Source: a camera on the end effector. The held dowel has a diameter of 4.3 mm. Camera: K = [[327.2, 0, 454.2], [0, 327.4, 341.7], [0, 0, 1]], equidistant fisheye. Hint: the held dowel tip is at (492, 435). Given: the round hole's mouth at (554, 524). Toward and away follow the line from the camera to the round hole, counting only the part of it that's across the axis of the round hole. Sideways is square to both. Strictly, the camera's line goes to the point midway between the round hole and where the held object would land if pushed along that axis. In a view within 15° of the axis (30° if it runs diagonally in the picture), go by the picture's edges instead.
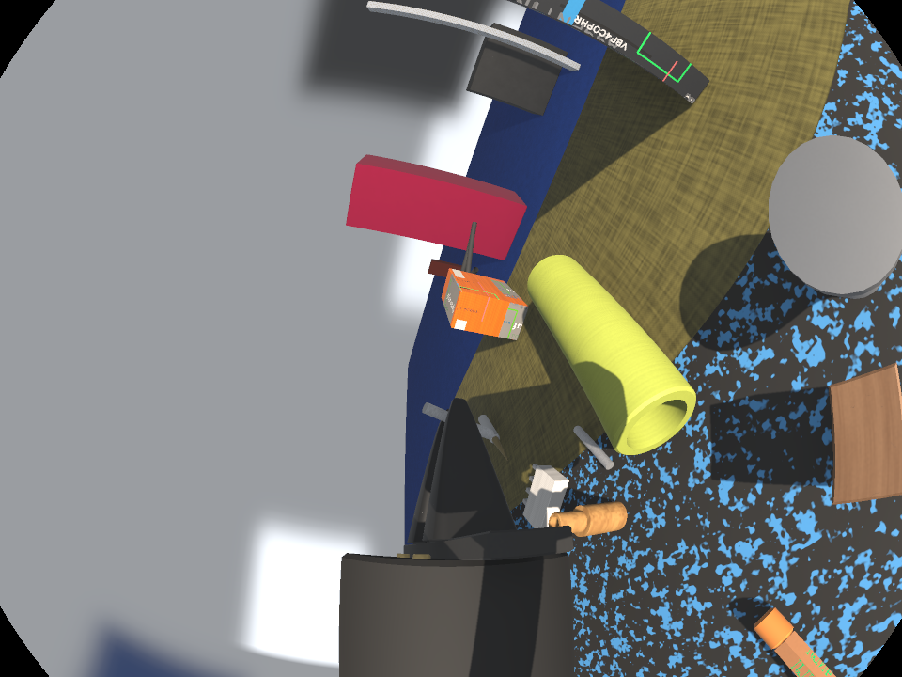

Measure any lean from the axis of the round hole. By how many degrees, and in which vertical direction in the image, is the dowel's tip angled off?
13° down
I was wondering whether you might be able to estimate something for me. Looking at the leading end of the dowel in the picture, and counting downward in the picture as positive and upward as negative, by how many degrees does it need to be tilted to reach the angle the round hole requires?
-13°
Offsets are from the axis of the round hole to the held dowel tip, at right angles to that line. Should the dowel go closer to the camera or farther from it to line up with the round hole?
Closer
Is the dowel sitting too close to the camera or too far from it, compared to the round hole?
Too far
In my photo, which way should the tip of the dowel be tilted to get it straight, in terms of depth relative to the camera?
Toward the camera
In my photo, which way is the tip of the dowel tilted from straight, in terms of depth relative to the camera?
Away from the camera
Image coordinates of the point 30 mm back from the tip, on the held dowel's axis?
(431, 410)
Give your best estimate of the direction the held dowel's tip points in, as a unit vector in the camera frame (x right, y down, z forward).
[0.83, 0.44, 0.34]
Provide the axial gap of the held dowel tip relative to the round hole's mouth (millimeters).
19 mm
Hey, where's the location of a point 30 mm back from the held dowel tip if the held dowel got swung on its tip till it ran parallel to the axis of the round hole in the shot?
(422, 428)
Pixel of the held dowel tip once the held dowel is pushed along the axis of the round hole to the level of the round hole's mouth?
(531, 438)
